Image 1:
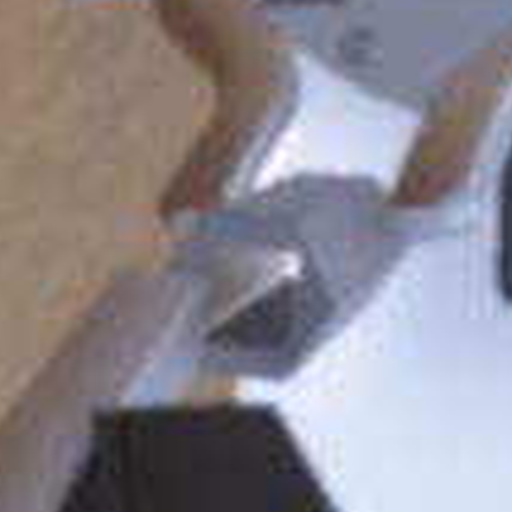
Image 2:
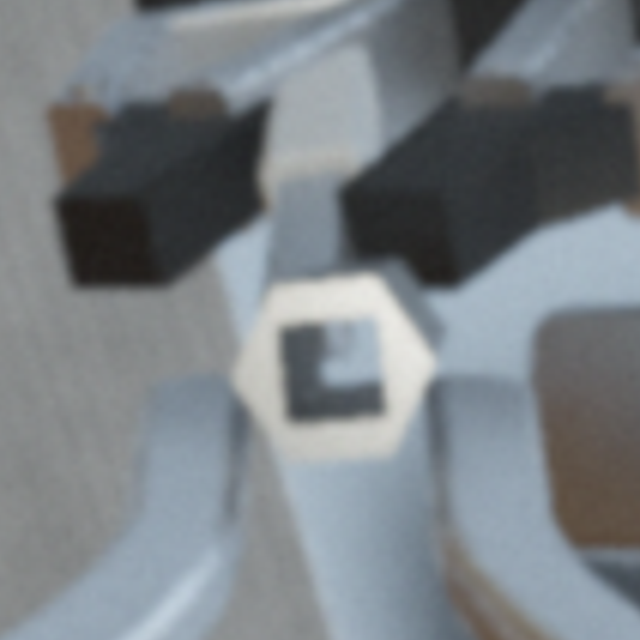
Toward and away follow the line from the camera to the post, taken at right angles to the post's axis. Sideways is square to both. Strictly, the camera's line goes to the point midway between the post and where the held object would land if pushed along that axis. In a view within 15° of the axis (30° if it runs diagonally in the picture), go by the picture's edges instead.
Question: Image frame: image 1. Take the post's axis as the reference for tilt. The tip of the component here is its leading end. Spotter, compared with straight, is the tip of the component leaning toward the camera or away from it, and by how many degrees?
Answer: Toward the camera, 17°

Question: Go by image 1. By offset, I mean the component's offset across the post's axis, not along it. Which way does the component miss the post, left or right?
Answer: right

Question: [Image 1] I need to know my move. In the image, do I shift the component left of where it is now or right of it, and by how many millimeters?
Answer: Left of it, 4 mm

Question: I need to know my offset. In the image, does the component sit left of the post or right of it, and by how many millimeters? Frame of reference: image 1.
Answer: Right of it, 4 mm

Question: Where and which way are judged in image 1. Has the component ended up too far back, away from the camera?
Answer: No

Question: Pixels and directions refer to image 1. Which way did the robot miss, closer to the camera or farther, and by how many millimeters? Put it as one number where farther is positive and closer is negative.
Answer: -2 mm
